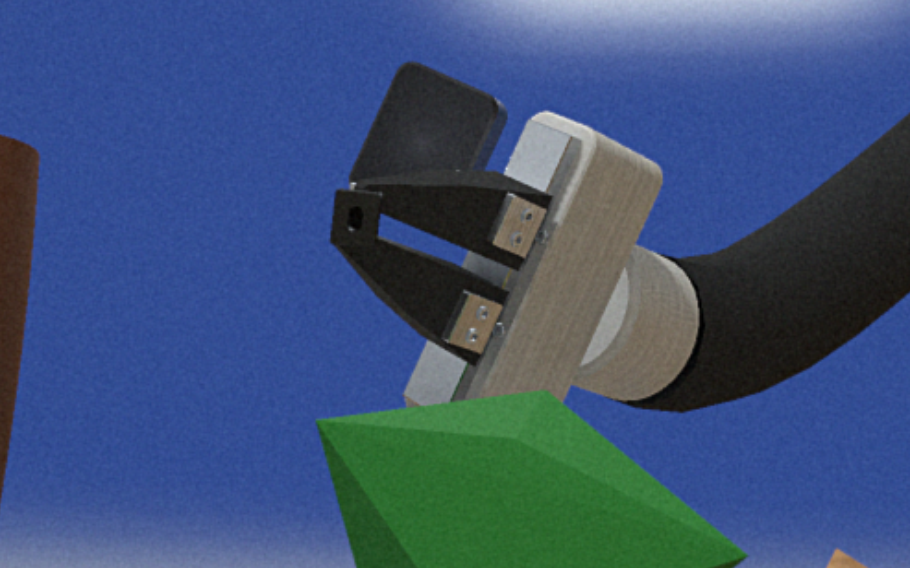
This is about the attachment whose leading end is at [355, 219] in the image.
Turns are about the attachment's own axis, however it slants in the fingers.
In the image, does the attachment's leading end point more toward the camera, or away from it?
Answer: toward
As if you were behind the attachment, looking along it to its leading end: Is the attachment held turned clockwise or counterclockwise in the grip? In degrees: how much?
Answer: clockwise, 18 degrees
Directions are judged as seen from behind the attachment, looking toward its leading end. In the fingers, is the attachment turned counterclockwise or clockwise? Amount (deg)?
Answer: clockwise, 18 degrees
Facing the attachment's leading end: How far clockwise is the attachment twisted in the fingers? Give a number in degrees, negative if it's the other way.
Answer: -18
